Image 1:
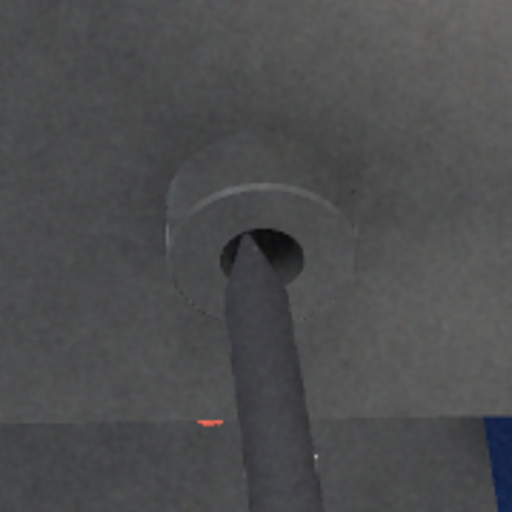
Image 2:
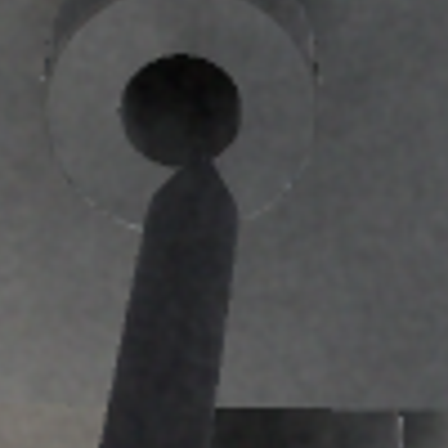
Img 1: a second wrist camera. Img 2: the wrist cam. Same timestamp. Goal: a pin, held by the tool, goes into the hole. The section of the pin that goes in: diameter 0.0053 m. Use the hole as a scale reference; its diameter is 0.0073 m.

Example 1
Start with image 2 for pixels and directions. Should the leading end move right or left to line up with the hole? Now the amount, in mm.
1.3 mm left
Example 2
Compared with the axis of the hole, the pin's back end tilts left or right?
left
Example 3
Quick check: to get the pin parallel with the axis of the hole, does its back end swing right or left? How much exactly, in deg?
5 degrees right
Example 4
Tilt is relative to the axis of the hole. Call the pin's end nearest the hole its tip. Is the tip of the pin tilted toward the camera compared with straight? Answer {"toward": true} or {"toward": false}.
{"toward": true}
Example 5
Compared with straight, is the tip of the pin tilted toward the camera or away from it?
The tip is tilted 2° toward the camera.
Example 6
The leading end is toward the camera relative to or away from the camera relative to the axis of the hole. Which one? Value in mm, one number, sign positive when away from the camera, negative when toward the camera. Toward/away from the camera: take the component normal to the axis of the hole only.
2.9
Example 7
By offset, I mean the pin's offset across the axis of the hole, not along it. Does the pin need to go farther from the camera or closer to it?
Closer to the camera, by 2.9 mm.
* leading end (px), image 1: [246, 237]
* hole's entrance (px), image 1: [262, 260]
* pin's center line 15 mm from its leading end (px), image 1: [264, 359]
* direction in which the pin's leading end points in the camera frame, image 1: [-0.07, -0.67, 0.74]
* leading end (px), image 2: [202, 157]
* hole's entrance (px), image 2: [181, 111]
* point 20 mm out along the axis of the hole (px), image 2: [181, 259]
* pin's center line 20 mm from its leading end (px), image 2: [175, 321]
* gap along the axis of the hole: 0.2 mm
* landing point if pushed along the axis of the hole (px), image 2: [202, 156]
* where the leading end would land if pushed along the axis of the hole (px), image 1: [246, 235]
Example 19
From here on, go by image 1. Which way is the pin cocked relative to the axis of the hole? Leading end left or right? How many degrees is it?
5 degrees left
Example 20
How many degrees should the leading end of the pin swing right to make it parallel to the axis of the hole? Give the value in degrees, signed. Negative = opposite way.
5
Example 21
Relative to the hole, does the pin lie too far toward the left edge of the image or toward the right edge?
It lies too far toward the left edge.
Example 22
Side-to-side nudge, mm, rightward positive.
1.3 mm
